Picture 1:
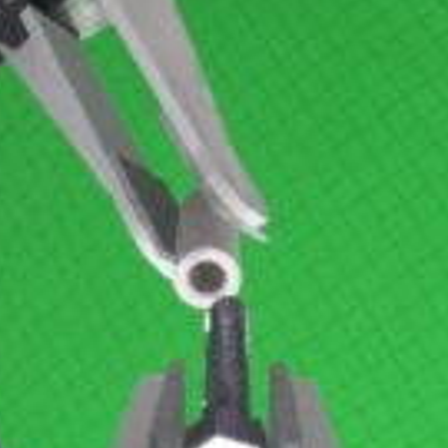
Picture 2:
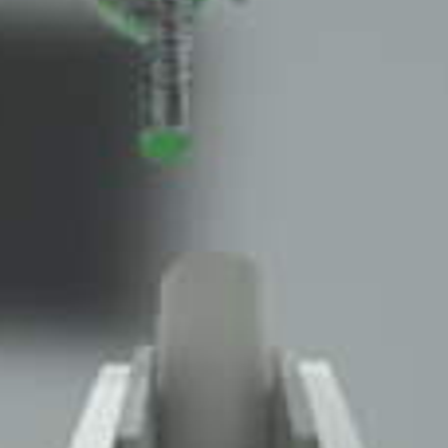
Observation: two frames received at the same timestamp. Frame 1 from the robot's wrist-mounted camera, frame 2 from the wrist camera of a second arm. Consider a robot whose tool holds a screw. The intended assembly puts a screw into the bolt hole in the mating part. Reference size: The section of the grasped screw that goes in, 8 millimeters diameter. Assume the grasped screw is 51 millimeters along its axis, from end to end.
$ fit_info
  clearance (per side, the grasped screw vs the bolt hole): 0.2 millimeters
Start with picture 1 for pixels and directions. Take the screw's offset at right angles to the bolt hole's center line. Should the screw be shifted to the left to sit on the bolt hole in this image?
Yes
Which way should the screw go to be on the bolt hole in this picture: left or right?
left
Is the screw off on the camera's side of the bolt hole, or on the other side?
the camera's side
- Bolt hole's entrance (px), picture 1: (206, 279)
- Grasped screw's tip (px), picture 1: (228, 312)
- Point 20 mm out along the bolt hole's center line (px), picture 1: (205, 321)
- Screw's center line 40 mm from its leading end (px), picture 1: (226, 429)
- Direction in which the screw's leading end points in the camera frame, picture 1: [0.01, -0.56, 0.83]
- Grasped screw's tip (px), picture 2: (164, 146)
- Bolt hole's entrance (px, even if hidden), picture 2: (214, 285)
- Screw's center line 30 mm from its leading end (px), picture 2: (171, 33)
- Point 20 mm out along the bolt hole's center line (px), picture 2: (213, 188)
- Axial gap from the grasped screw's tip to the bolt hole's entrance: 0.028 m
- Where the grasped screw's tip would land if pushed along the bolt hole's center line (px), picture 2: (160, 278)
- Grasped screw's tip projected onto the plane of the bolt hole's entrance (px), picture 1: (227, 253)
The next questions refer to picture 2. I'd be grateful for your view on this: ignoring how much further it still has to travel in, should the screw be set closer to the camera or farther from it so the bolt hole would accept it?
farther
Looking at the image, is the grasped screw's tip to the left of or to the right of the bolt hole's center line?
Left
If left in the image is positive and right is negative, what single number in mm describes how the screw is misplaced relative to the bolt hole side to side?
+8 mm
